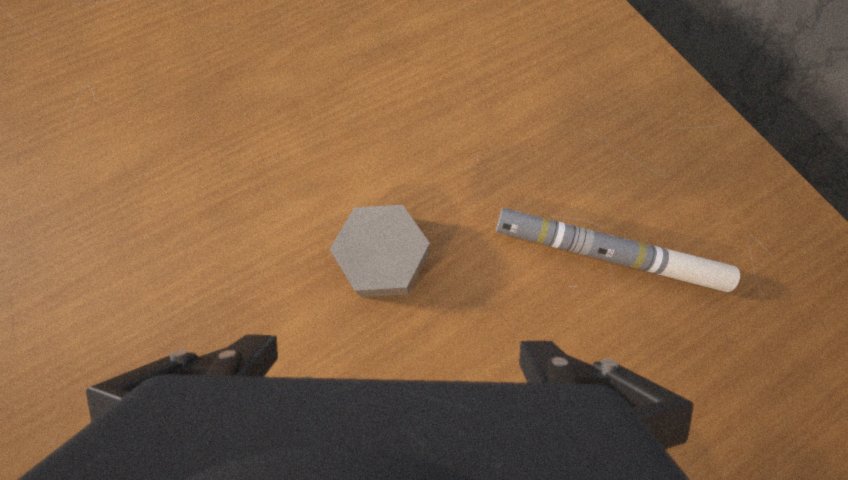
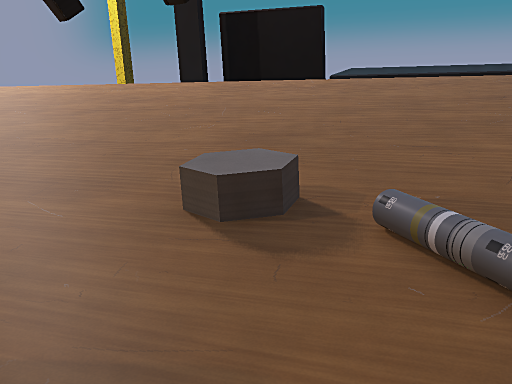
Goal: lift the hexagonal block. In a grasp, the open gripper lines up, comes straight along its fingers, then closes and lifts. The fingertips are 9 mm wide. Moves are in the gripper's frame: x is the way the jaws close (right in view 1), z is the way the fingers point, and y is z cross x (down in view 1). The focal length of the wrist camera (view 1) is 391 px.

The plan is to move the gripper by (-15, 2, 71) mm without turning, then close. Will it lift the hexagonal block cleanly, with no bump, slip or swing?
No

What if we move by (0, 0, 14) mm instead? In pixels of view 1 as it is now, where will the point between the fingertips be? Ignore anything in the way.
(401, 332)

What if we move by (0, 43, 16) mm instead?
(400, 426)

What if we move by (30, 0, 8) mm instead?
(477, 340)

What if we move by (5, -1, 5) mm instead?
(413, 341)
